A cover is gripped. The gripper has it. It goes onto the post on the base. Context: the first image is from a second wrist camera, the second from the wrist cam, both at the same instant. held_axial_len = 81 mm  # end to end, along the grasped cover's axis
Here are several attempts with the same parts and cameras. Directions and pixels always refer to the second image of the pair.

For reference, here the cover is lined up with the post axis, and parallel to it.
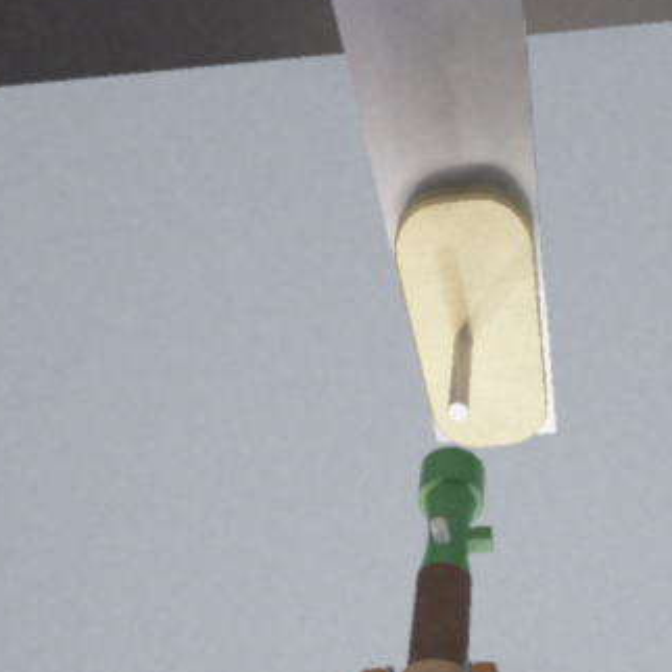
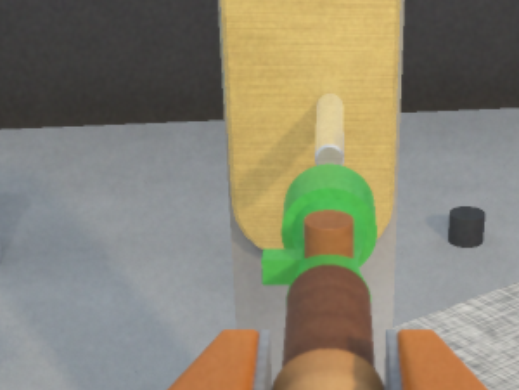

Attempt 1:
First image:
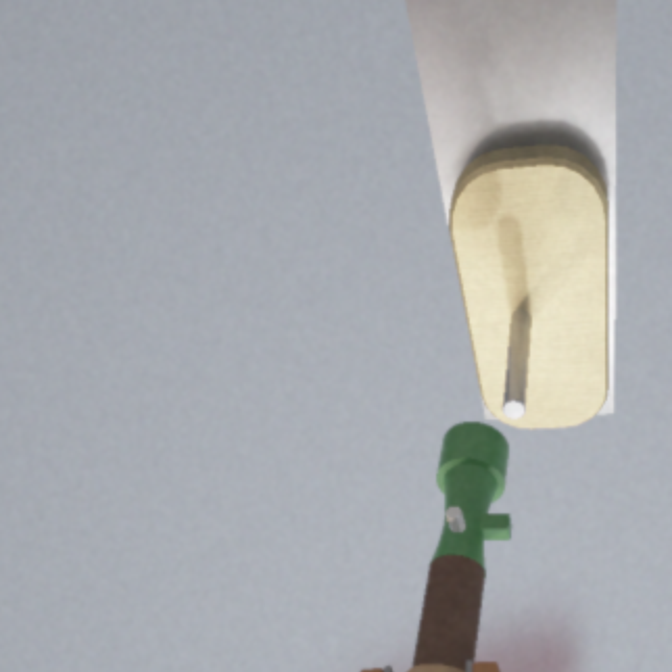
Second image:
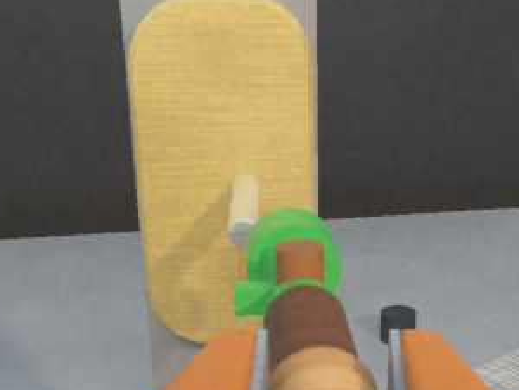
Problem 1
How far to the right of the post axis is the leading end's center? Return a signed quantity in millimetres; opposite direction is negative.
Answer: +7.2

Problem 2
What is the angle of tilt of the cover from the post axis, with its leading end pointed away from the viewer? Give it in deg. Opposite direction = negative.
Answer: +1.0

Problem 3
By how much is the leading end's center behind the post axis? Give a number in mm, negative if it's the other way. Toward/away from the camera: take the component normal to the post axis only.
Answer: -0.3

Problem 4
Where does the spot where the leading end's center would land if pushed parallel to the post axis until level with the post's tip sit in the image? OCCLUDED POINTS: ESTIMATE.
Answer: [288, 232]

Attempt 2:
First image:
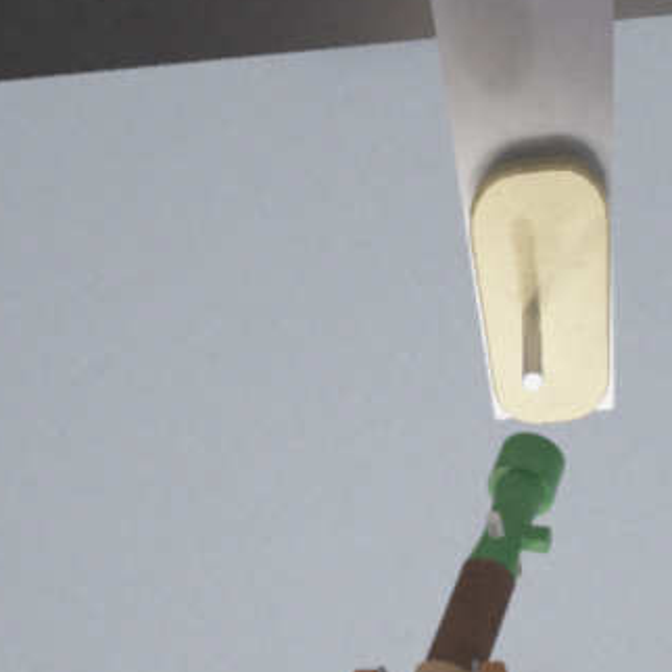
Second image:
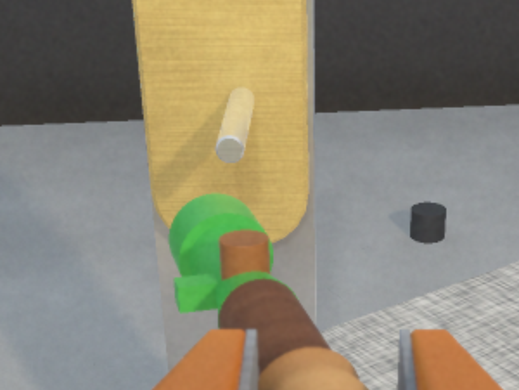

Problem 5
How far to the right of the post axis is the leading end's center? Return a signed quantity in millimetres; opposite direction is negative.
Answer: +0.7

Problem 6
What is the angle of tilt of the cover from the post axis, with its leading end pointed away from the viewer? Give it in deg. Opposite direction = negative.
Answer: +8.6

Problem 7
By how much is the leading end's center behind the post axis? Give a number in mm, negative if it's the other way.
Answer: +2.8

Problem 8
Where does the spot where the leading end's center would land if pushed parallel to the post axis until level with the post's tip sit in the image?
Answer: [230, 166]

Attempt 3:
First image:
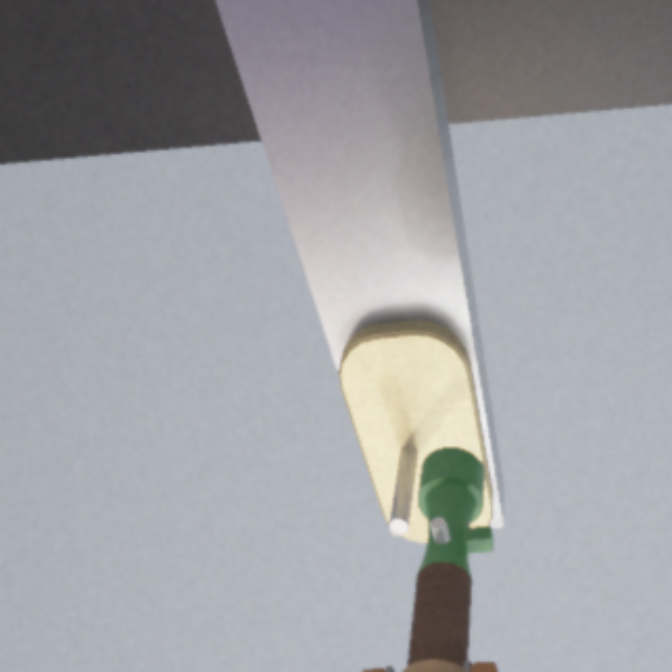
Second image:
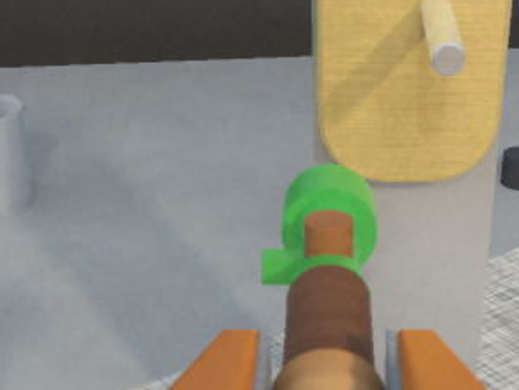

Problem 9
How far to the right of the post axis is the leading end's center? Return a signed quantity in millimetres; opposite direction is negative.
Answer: -19.5

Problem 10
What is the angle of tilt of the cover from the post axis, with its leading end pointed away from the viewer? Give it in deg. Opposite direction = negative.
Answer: +2.3

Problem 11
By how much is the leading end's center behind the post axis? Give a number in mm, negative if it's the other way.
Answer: +17.8

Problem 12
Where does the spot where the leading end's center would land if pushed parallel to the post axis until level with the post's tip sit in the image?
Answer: [330, 187]

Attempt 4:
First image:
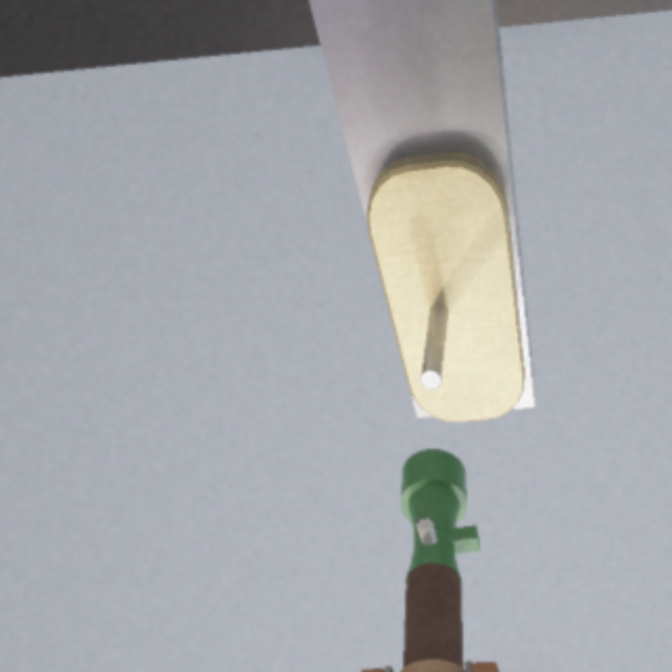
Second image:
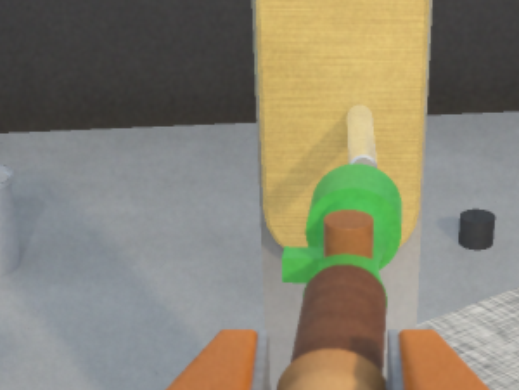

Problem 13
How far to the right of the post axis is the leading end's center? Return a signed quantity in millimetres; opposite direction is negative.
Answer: -1.4

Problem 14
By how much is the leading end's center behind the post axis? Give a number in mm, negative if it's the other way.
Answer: -4.5

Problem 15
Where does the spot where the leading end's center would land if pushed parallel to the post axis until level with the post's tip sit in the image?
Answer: [353, 145]

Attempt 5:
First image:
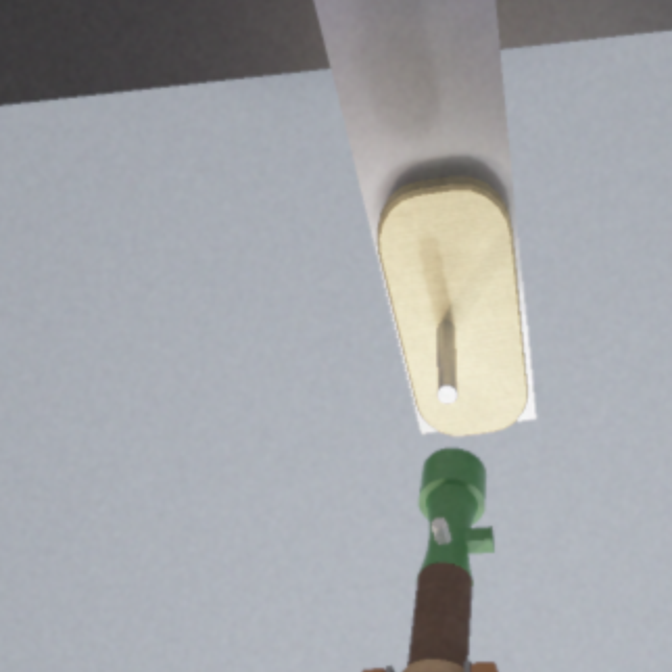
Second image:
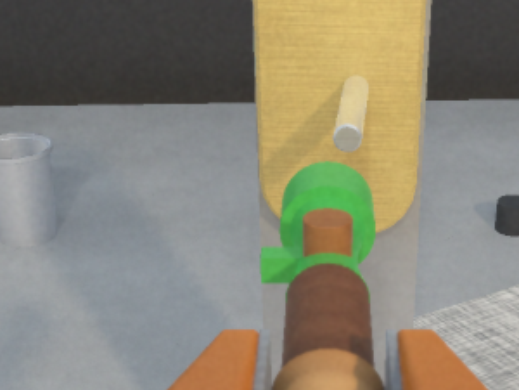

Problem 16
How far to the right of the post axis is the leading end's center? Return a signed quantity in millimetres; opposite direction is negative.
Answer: -1.3

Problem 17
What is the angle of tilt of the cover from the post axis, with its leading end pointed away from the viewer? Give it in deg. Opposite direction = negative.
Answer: +1.0

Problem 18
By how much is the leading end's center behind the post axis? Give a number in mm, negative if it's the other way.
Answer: +0.3

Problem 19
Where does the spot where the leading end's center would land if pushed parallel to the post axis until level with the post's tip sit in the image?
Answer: [339, 139]
